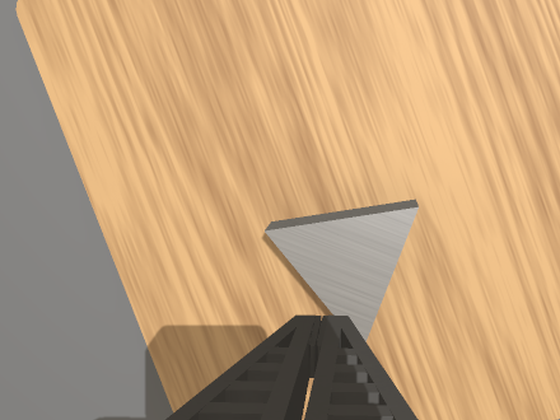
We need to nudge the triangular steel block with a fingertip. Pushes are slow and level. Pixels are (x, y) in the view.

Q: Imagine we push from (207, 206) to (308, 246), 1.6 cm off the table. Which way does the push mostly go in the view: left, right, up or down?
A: right

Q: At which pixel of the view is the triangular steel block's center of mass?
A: (349, 257)

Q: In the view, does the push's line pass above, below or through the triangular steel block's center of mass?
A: Through it

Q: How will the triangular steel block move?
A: It slides along with almost no turn.
